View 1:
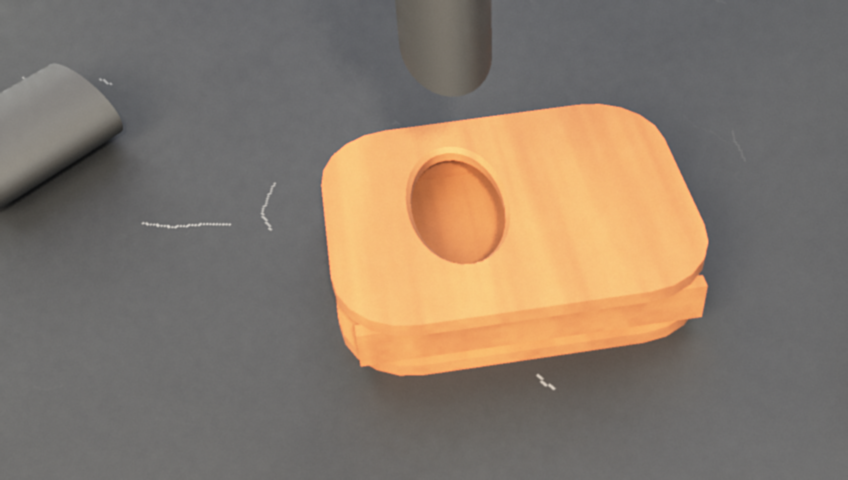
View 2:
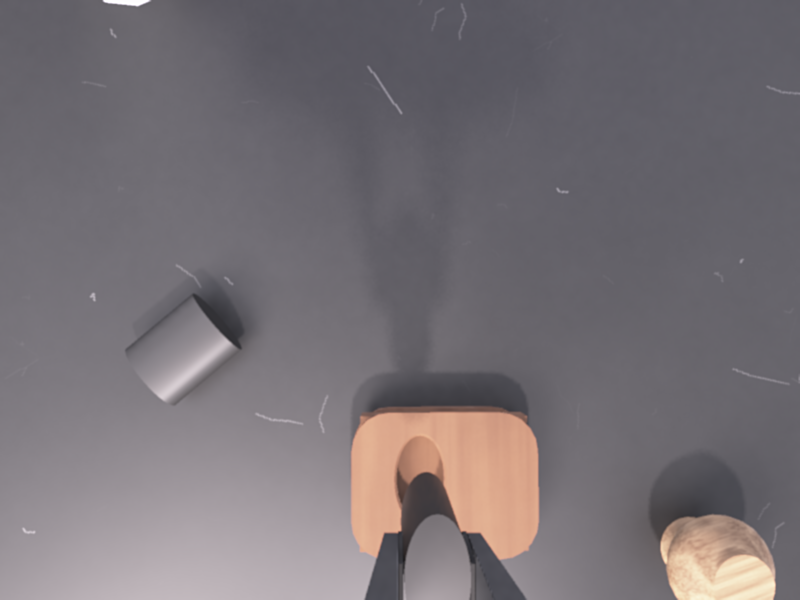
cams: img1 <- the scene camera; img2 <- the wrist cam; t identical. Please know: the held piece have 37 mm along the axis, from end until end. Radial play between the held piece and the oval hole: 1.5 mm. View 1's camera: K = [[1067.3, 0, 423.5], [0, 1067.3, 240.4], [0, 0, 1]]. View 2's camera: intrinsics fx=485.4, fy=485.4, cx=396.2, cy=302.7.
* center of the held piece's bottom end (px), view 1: (444, 44)
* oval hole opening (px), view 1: (457, 202)
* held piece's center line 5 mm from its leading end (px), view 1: (443, 21)
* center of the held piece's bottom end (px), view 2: (426, 521)
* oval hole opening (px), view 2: (420, 479)
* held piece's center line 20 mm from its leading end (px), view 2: (431, 549)
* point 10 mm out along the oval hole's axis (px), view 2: (422, 486)
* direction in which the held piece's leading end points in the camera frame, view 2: [-0.02, 0.05, 1.00]
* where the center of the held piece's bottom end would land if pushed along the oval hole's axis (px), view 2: (418, 481)
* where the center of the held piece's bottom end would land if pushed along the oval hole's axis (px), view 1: (453, 205)
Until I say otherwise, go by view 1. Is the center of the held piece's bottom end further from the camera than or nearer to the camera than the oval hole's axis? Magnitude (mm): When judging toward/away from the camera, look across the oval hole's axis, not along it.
1 mm nearer
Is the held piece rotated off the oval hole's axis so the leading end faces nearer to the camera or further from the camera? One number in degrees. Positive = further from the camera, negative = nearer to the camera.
0
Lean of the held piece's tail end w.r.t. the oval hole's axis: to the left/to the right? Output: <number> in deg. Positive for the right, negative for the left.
0
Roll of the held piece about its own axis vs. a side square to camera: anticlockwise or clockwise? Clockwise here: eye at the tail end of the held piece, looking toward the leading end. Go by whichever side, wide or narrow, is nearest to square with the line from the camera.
anticlockwise
